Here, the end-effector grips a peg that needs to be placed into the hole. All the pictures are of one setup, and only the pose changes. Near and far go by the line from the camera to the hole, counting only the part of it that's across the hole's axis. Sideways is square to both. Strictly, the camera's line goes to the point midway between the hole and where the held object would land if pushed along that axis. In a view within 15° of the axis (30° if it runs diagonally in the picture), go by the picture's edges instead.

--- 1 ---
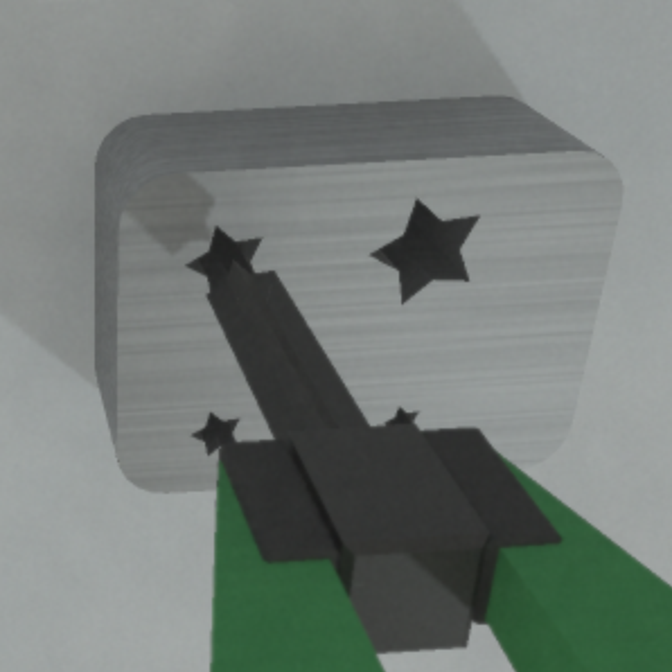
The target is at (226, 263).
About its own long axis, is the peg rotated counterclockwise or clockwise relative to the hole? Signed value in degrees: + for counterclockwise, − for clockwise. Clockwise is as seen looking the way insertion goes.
0.0
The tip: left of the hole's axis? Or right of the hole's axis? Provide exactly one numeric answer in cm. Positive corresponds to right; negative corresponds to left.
0.0
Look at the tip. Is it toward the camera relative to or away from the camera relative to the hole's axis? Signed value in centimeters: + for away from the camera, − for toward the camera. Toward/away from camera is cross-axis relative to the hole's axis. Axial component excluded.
0.0
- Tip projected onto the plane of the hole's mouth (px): (226, 263)

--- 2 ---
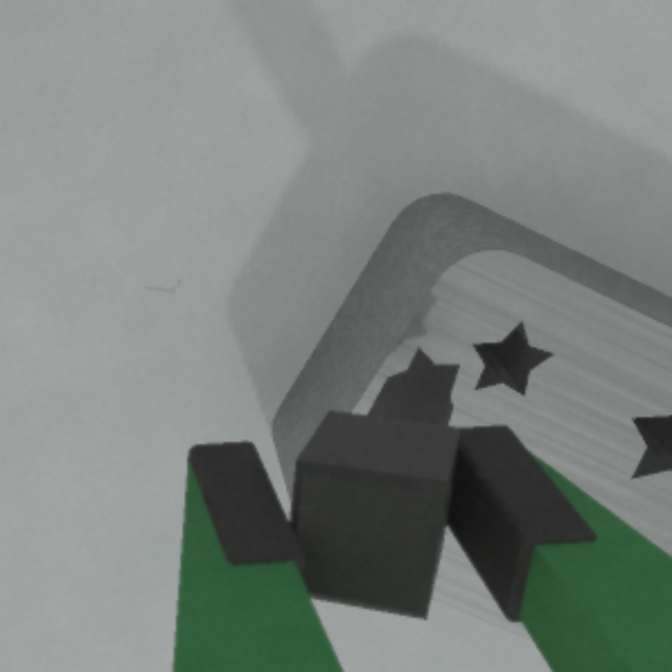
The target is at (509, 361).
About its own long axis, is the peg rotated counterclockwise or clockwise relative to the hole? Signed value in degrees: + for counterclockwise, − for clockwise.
+24.0
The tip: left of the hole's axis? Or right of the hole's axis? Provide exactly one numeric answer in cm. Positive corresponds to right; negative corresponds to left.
-1.4
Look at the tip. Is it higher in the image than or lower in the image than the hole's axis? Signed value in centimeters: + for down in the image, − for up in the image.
+0.1
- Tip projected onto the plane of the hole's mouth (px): (414, 362)

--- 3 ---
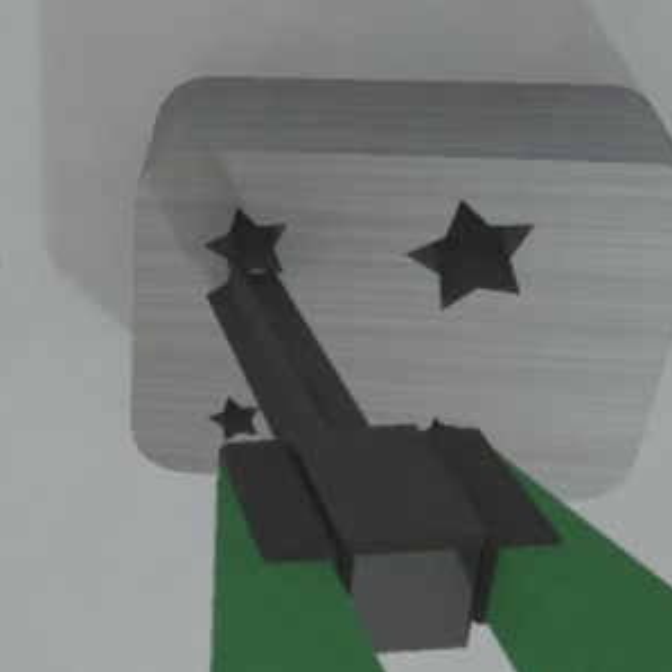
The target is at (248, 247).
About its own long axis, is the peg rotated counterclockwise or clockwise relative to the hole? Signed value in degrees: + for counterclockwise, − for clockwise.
0.0
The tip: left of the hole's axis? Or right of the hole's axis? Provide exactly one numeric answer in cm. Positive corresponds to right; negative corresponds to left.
0.0
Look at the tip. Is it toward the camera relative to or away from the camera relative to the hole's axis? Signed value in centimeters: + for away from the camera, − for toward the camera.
+0.5
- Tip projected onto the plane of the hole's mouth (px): (243, 279)

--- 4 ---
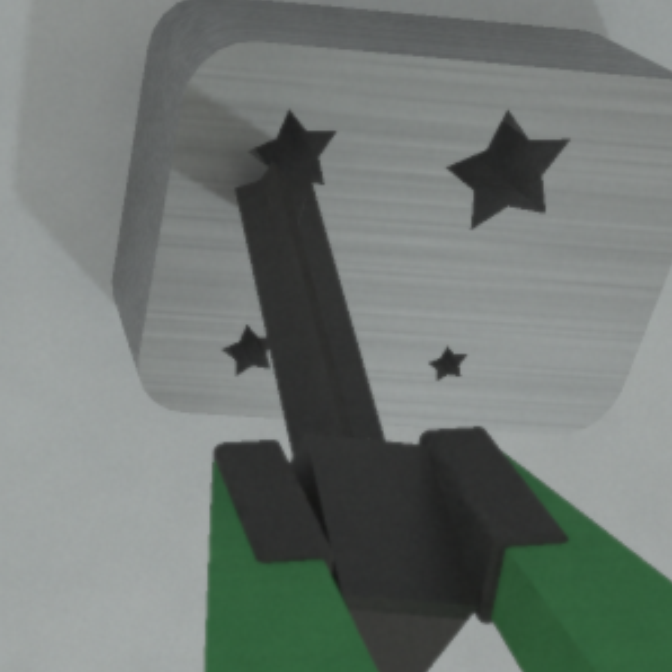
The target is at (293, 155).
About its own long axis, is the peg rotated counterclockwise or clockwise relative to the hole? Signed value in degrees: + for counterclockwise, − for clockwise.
-3.1
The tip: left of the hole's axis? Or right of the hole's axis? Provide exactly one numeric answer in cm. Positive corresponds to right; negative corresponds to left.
-0.3
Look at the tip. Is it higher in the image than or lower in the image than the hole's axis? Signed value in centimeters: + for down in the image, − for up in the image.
+0.4
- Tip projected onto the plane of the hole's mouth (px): (266, 185)

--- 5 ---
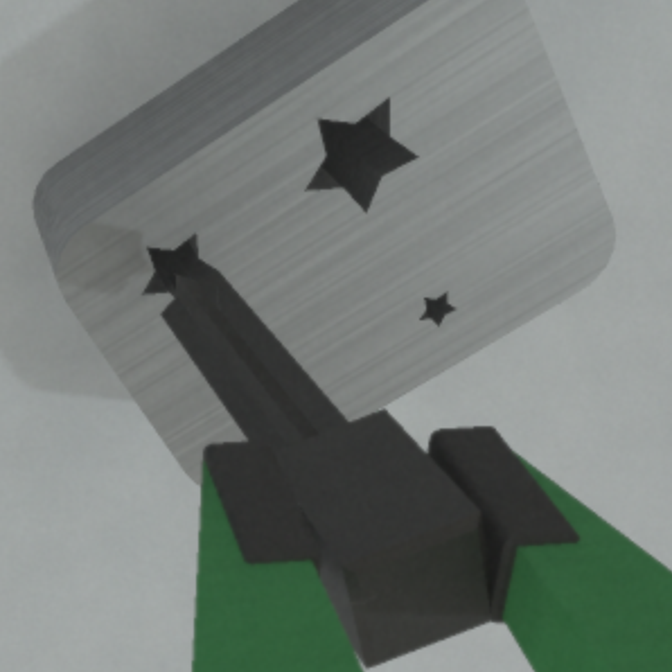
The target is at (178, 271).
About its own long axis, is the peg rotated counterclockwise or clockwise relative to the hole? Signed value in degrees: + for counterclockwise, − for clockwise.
-14.3
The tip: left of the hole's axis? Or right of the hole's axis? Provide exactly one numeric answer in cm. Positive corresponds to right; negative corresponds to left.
0.0
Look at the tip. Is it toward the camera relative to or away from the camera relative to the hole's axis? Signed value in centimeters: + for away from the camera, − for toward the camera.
0.0
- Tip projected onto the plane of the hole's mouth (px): (178, 272)

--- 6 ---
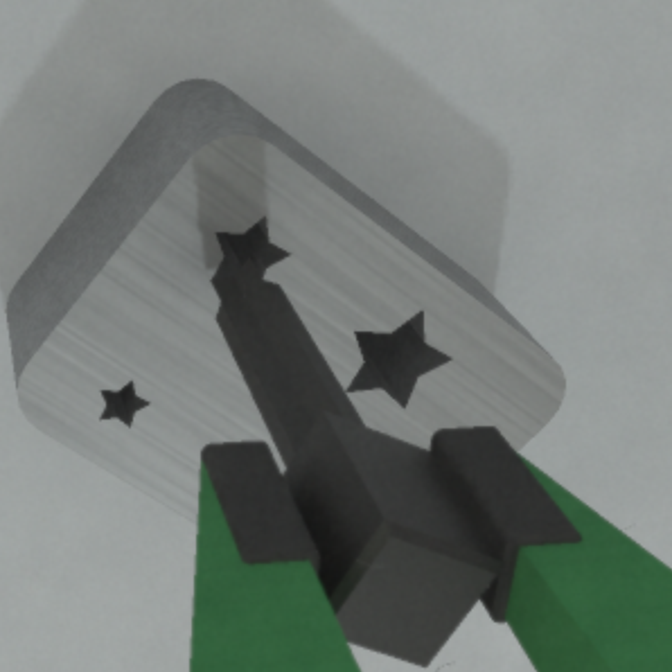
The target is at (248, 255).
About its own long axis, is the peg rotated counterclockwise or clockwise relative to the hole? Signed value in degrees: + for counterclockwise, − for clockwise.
+12.1
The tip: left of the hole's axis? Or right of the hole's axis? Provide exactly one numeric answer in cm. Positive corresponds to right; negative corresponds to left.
-0.3
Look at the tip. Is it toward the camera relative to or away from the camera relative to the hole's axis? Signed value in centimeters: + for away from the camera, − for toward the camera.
+0.2
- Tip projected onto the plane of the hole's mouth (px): (233, 276)

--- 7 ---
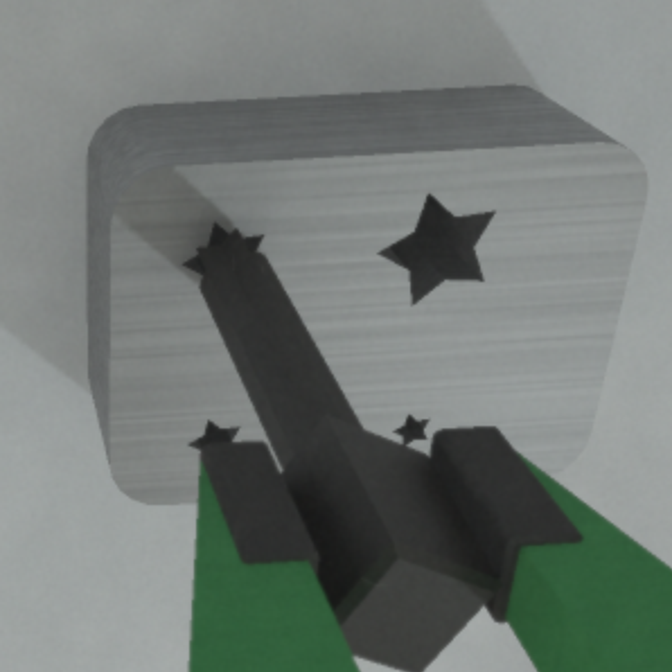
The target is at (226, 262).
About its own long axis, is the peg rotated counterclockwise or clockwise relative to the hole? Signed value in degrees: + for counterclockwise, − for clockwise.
-28.2
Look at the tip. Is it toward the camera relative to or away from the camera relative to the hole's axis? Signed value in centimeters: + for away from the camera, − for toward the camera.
0.0
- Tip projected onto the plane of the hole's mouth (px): (226, 259)

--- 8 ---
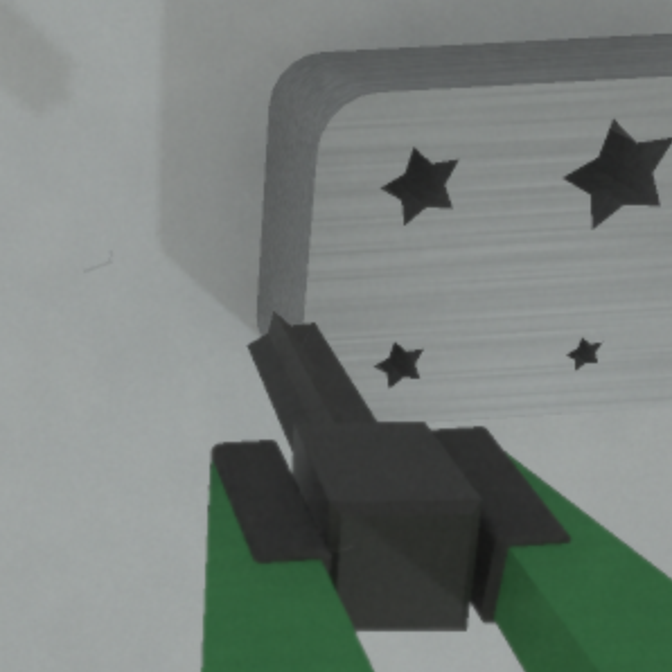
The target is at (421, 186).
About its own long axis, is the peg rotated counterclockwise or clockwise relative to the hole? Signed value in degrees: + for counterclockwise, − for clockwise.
0.0
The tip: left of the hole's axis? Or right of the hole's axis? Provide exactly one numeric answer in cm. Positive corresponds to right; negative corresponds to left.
-2.4
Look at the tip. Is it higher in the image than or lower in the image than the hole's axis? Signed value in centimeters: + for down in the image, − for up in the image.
+1.9
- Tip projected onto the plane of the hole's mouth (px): (257, 302)
